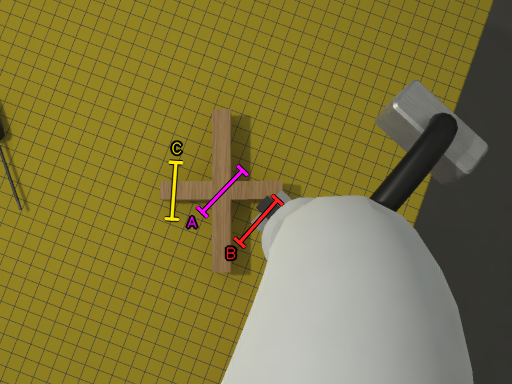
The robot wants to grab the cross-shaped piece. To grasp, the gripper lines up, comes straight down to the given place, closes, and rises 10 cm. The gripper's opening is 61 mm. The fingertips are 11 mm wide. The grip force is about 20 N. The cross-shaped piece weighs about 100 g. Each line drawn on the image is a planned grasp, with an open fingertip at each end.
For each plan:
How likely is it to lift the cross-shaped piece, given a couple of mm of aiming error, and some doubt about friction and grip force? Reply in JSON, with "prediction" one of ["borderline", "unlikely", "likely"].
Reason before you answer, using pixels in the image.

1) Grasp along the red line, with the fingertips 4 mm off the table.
Open fingertips: [239, 242] and [277, 200]
Way in: a finger hits the cross-shaped piece at [275, 194].
Answer: {"prediction": "unlikely"}
